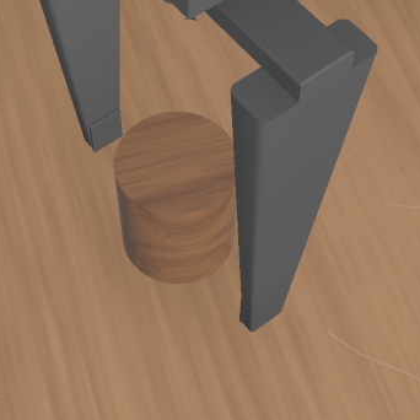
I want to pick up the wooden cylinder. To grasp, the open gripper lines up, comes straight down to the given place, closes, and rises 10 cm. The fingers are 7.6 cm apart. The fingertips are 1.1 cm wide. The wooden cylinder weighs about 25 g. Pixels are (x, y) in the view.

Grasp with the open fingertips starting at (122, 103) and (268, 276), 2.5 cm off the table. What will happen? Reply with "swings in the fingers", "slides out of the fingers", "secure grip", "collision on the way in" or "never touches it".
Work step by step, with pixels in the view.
Way in: clear.
The fingers overlap it by 1.6 cm from their tips.
Width at the pads: 3.5 cm
Once gripped, the pads press on it head-on.
Weight: about 25 g
Center of mass: (177, 199), 0.5 cm horizontally from the middle of where it's gripped
The pads can hold that.
Answer: secure grip
